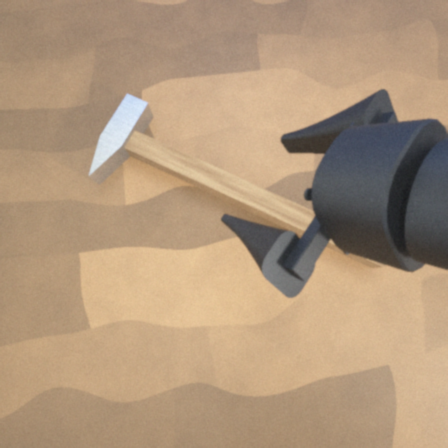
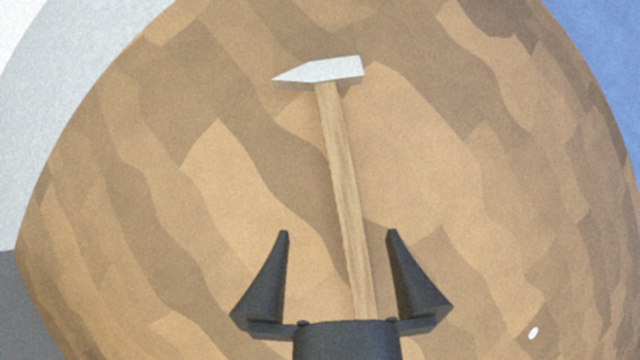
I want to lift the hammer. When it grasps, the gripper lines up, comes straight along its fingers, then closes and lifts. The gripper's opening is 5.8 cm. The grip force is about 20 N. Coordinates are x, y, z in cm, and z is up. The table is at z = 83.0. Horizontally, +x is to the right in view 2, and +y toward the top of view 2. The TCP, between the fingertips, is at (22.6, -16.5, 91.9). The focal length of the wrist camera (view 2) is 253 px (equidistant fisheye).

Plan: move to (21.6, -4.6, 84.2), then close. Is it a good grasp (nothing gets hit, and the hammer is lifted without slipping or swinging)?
Yes.

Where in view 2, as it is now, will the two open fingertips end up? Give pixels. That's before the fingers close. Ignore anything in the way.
(290, 94) and (351, 94)
